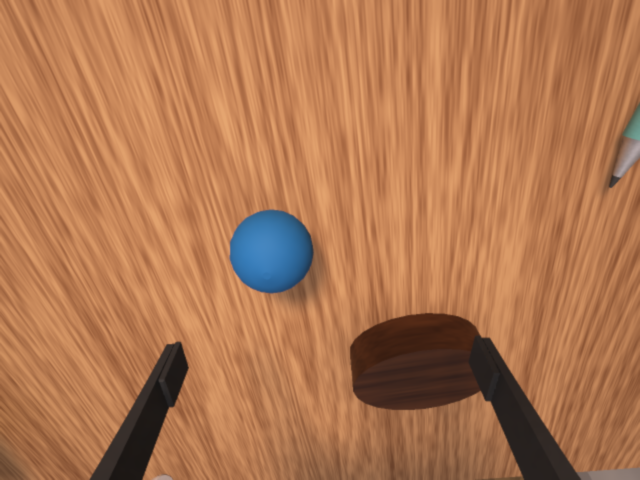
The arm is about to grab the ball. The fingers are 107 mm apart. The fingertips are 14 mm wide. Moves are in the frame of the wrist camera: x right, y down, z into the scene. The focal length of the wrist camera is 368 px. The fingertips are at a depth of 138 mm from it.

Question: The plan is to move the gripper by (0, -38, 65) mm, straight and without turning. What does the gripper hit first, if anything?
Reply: The table
